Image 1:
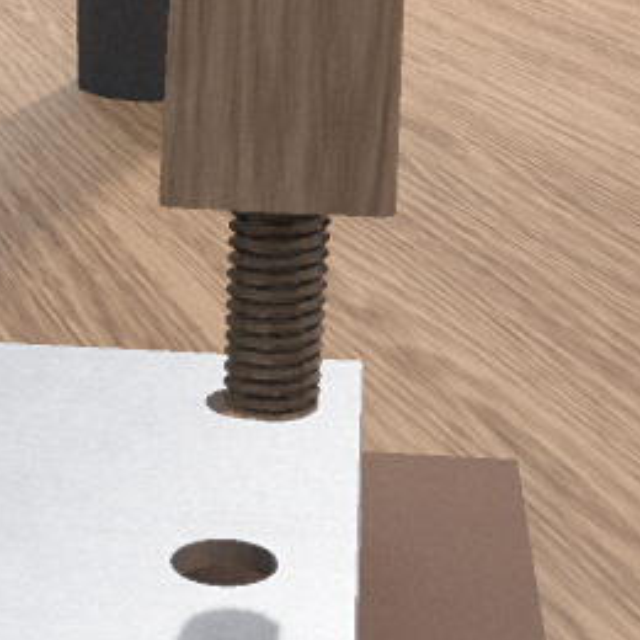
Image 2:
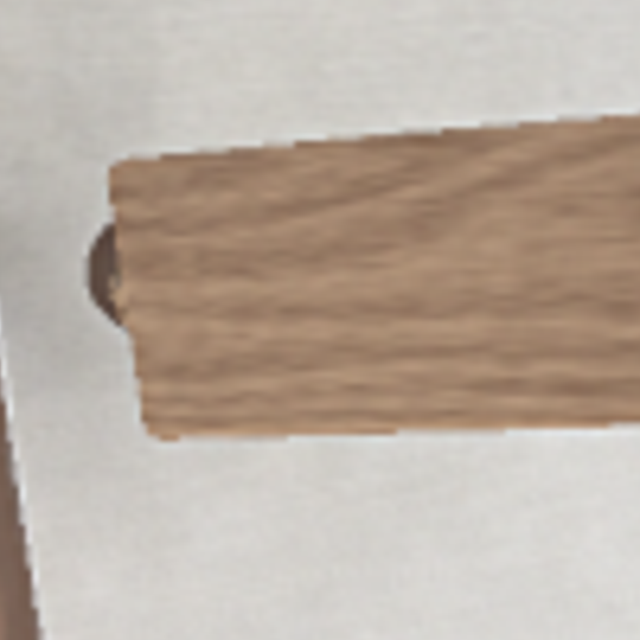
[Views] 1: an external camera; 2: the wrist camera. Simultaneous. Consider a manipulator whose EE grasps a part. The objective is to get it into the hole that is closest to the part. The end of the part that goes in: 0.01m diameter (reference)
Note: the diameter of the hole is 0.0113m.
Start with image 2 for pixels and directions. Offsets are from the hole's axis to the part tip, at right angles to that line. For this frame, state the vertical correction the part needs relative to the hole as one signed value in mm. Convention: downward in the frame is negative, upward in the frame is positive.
+2 mm

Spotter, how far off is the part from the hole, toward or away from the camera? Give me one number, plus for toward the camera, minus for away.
+4 mm
